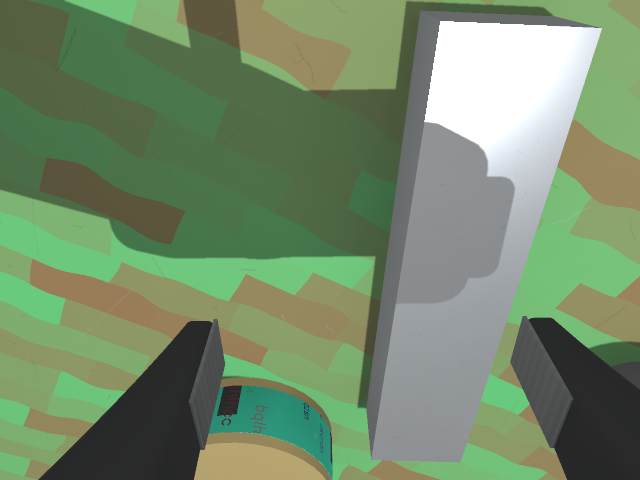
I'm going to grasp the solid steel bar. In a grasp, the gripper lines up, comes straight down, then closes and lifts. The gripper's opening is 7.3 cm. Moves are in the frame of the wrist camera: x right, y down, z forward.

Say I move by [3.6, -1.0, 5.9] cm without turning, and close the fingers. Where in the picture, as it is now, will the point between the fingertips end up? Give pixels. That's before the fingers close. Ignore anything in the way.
[447, 279]

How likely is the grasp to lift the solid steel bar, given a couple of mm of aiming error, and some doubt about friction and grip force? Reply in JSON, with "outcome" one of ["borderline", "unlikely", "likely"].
{"outcome": "borderline"}

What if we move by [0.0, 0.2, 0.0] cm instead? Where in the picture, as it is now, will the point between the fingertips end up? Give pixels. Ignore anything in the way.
[368, 349]
